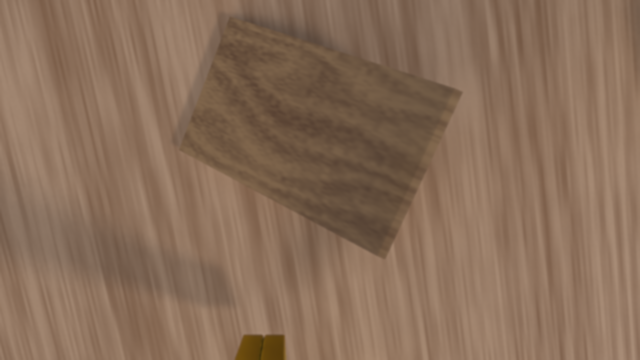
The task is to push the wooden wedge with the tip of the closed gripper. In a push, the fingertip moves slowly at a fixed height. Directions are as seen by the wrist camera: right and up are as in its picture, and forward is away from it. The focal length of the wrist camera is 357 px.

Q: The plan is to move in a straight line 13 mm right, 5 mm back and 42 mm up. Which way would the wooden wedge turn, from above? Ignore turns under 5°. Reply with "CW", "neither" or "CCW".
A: neither

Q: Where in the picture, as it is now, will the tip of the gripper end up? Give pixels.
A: (311, 197)

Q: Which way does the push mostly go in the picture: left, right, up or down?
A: up

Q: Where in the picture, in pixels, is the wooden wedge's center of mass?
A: (329, 138)

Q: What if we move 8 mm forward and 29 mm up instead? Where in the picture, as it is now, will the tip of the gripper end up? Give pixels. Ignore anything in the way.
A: (269, 241)
